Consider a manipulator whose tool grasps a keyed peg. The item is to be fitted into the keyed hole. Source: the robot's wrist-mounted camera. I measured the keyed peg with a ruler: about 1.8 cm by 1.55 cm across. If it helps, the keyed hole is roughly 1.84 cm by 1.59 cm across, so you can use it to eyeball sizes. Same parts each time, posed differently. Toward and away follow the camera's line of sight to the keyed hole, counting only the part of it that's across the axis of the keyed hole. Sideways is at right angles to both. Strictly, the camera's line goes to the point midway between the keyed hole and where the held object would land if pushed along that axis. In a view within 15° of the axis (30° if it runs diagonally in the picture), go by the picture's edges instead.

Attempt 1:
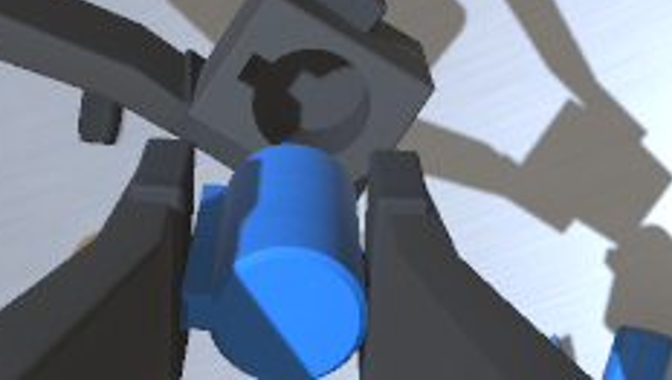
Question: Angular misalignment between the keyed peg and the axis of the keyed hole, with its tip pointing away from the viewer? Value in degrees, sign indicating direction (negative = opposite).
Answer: 0
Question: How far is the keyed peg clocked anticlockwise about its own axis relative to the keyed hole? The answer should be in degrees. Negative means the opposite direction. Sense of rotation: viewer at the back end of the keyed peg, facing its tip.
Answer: 29

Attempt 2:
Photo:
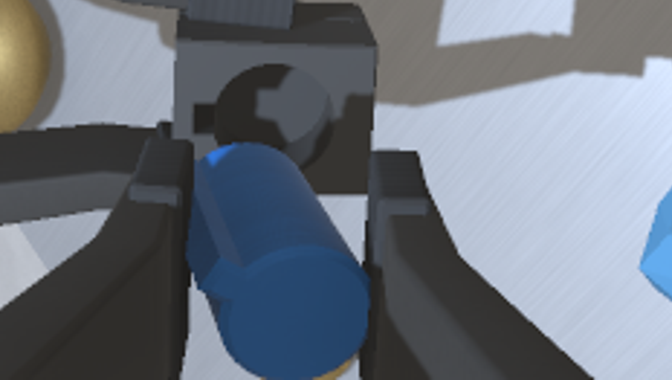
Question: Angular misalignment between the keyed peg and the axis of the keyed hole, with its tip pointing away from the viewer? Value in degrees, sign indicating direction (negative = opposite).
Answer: -1
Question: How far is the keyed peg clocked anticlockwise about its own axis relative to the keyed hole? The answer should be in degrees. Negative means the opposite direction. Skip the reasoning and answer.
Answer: -30

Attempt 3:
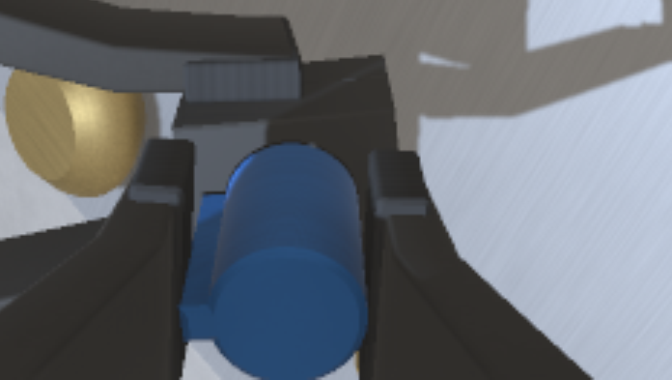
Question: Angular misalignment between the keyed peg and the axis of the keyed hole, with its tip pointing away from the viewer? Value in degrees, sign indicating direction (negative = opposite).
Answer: 0
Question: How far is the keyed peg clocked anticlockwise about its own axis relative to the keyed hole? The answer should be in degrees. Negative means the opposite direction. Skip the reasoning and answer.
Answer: 0

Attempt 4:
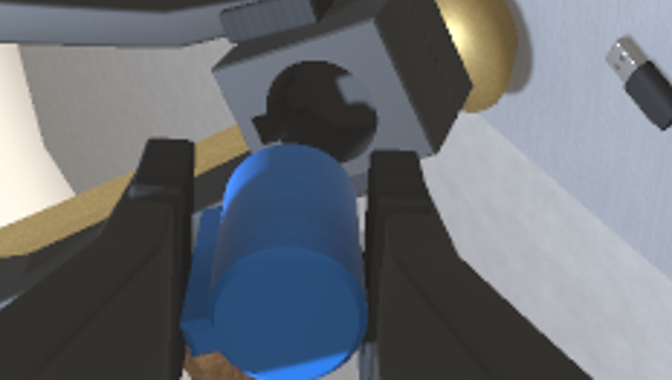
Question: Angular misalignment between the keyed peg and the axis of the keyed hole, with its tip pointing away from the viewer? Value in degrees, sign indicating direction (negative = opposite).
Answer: 17
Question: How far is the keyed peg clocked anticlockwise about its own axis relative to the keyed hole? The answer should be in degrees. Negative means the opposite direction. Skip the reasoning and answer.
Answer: -8

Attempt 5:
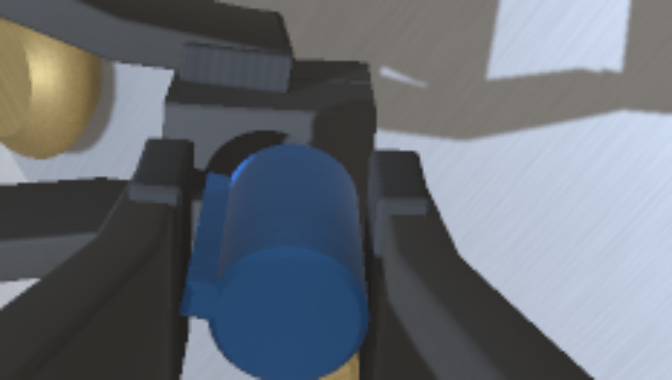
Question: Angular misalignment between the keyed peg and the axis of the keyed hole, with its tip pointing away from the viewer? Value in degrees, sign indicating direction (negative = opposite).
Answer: 0
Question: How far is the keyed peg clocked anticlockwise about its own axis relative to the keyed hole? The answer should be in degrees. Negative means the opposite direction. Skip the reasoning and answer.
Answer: -9

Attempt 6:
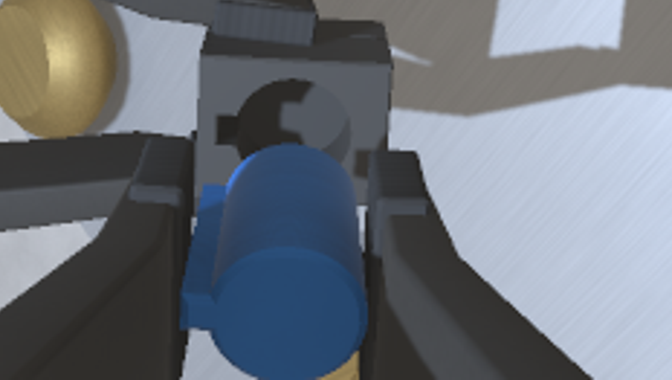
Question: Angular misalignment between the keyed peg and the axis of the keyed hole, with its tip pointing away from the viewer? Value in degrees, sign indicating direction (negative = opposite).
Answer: 0
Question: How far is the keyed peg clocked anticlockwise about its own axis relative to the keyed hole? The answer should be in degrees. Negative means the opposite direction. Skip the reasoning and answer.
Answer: 0

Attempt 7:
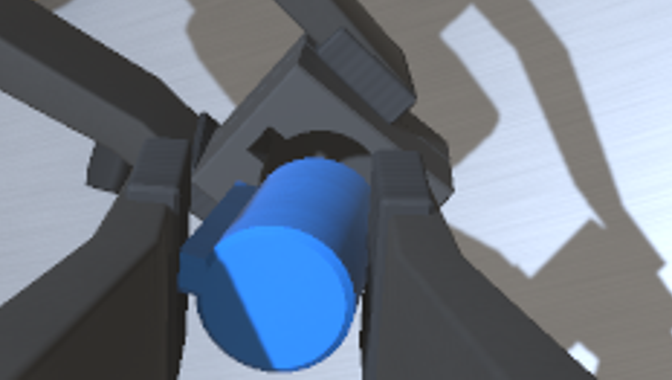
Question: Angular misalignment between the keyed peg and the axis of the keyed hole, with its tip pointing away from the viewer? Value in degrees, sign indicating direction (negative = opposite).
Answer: 3
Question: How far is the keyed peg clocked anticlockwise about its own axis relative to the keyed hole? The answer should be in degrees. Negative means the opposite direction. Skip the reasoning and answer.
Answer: 26

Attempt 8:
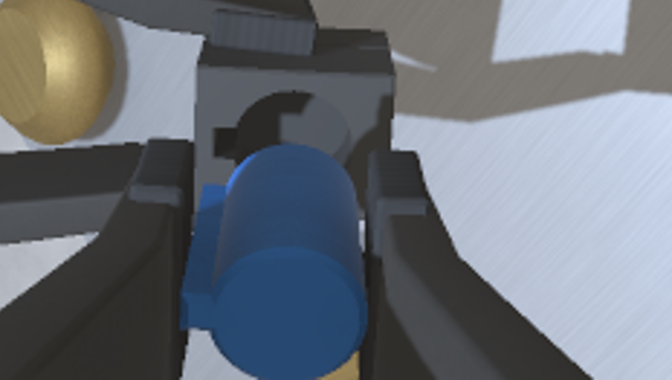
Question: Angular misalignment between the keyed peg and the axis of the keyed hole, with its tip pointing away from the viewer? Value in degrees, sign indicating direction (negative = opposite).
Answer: 0
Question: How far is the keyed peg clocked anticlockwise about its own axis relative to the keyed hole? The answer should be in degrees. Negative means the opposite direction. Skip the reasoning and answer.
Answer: 0
